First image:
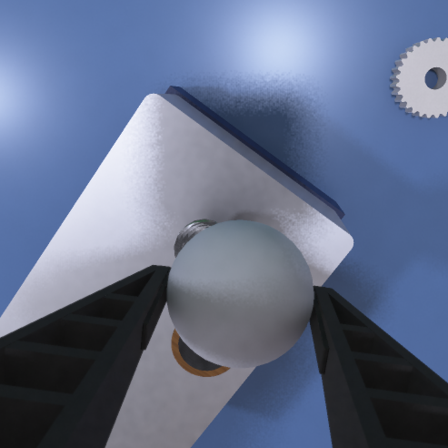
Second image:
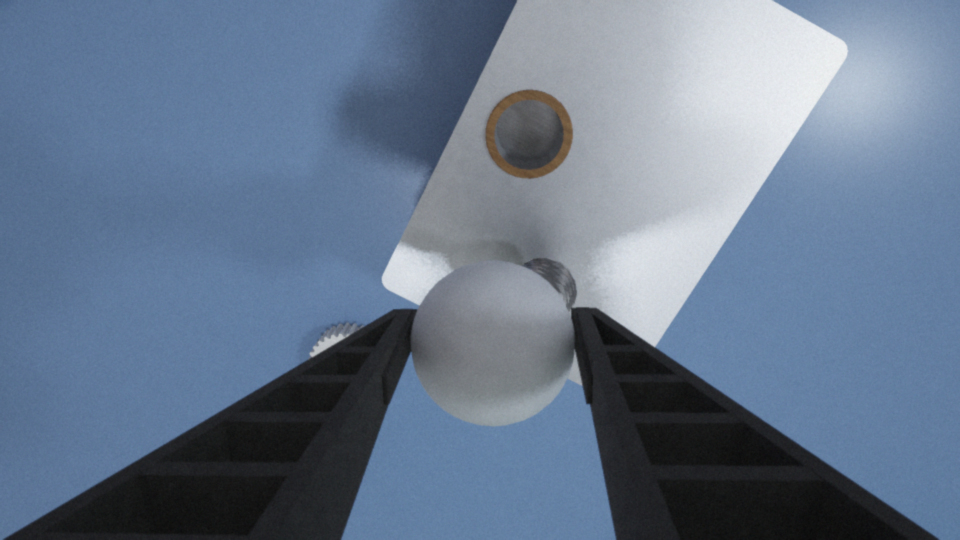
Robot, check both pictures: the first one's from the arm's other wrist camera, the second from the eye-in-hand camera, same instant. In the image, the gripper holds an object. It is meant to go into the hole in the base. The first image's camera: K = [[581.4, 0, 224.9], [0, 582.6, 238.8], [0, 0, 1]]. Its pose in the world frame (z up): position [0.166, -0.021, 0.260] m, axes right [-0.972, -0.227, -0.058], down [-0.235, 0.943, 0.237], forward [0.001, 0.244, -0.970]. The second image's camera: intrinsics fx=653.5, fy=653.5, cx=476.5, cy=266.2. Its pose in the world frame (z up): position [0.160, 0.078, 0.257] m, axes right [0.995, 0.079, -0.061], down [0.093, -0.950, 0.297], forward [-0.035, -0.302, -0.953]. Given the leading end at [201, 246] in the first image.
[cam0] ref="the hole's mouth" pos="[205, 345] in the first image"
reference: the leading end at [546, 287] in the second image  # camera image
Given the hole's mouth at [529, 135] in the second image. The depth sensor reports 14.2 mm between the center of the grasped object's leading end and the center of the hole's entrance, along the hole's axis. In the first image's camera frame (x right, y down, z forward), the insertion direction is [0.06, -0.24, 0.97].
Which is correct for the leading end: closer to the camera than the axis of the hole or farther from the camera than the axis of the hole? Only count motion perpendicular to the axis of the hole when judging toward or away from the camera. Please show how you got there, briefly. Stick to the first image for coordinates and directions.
Leading end at [201, 246], hole at [205, 345]
Gap along the axis ≈ 14.2 mm
Pushed straight in, it lands at [206, 235]
Its miss has a component of 106.5 px closer to the camera
Scale that way ≈ 2.96 px/mm
Offset = 106.5 / 2.96 = 36.0 mm
Answer: closer
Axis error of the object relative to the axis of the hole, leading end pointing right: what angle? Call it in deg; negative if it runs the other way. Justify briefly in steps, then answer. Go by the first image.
Leading end at [201, 246]
50 mm back along its center line: [258, 315]
If it were straight, that would be at [177, 307]
The difference has a component of 79.7 px right
At about 4.82 px/mm, that's 79.7 / 4.82 = 16.5 mm
Its tail end leans asin(16.5 / 50) = 19° that way, so its leading end points left
Answer: -19
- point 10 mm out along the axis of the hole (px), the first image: [202, 358]
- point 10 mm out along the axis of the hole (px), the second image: [529, 139]
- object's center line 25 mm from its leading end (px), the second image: [513, 321]
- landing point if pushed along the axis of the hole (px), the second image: [544, 270]
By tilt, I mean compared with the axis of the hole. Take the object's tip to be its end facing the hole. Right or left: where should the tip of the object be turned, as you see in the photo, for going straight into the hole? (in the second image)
left
